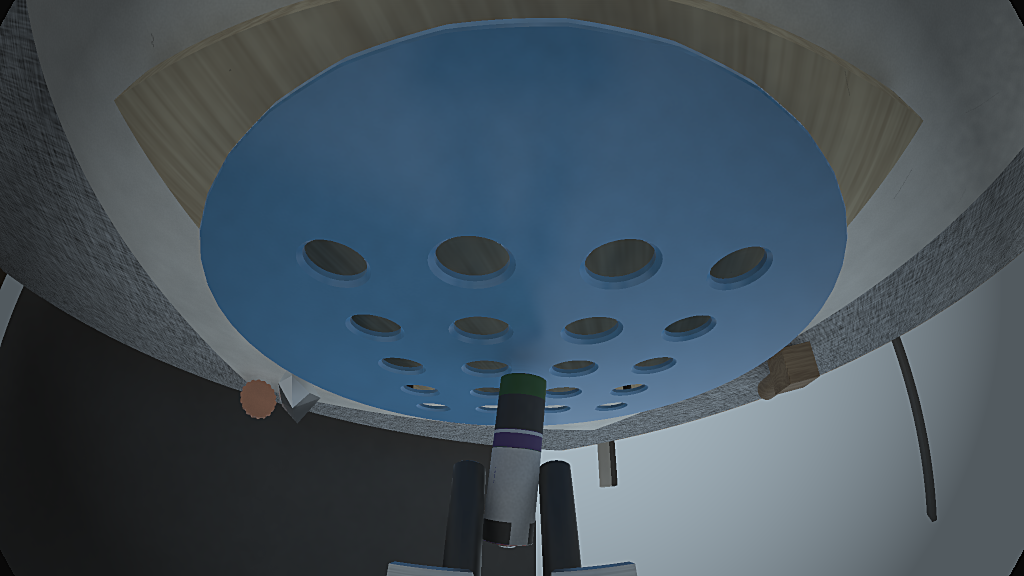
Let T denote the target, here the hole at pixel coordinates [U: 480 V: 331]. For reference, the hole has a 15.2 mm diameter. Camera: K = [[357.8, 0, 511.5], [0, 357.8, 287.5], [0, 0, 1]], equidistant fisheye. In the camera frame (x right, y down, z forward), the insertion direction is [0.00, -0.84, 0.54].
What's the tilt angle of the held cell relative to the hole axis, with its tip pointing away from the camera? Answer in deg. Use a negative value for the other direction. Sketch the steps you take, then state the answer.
Tip at (523,379)
50 mm back along its center line: (506,542)
If it were straight, that would be at (525,543)
The difference has a component of 0.2 px farther from the camera
At about 0.48 px/mm, that's 0.2 / 0.48 = 0.4 mm
Its back end leans asin(0.4 / 50) = 0° that way
Answer: 0
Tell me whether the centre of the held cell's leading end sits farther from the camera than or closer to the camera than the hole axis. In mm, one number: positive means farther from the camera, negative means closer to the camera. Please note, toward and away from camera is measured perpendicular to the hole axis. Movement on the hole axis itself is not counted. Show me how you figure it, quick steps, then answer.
Tip at (523,379), hole at (480,331)
Gap along the axis ≈ 7.2 mm
Pushed straight in, it lands at (523,358)
Its miss has a component of 25.7 px farther from the camera
Scale that way ≈ 1.34 px/mm
Offset = 25.7 / 1.34 = 19.2 mm
Answer: 19.2
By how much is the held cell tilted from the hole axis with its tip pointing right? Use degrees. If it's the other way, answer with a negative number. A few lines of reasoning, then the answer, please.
Tip at (523,379)
50 mm back along its center line: (506,542)
If it were straight, that would be at (525,543)
The difference has a component of 18.4 px left
At about 3.61 px/mm, that's 18.4 / 3.61 = 5.1 mm
Its back end leans asin(5.1 / 50) = 6° that way, so its tip points right
Answer: 6
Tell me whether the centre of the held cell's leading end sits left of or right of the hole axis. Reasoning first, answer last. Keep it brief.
Tip at (523,379), hole at (480,331)
Gap along the axis ≈ 7.2 mm
Pushed straight in, it lands at (523,358)
Its miss has a component of 42.6 px right
Scale that way ≈ 3.4 px/mm
Offset = 42.6 / 3.4 = 12.5 mm
Answer: right
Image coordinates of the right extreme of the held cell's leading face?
(546,381)
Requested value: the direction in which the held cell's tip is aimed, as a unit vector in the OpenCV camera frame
[0.10, -0.84, 0.53]
